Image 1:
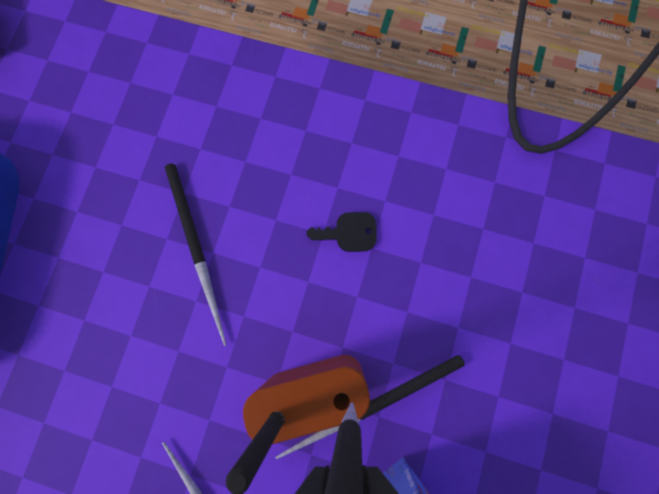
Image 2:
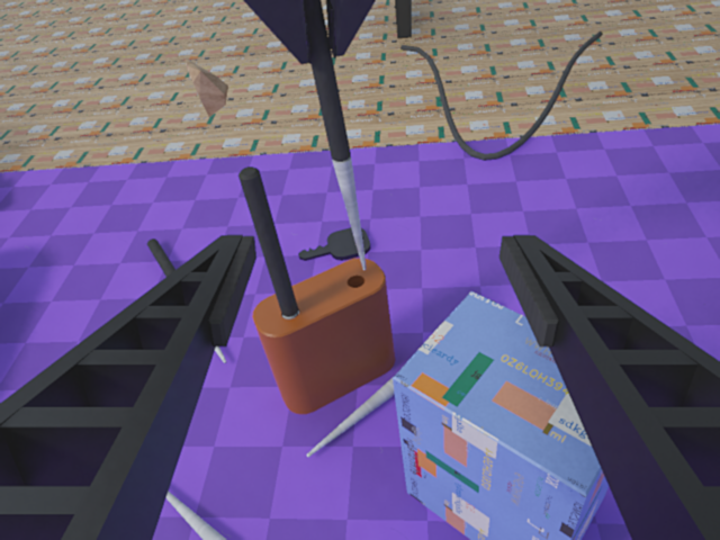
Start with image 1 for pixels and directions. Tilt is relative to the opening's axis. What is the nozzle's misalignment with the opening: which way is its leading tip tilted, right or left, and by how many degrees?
Right, 2 degrees
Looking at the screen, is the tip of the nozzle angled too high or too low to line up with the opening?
Too low
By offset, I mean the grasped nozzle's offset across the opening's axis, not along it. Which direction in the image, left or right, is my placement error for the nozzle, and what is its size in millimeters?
Right, 4.4 mm
